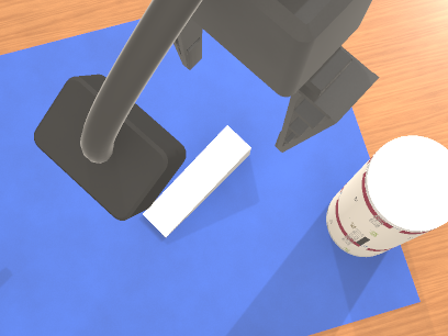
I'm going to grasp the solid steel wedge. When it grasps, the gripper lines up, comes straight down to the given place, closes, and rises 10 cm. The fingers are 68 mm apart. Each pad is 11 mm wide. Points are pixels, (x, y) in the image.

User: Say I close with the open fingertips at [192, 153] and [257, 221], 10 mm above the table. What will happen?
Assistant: It's held firmly, and lifts cleanly.
